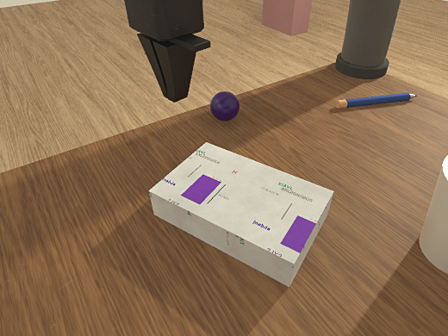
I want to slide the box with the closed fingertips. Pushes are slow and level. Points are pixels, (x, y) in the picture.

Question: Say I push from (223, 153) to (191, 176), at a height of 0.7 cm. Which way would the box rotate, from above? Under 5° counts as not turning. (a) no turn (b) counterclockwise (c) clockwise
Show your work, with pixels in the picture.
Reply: In the picture, it goes mostly left.
The center of mass is at (241, 203). Projected to the push's height, it's at (241, 209).
The push's line passes above the center of mass.
Pushing left, above the center of mass, turns it counterclockwise.
Answer: b
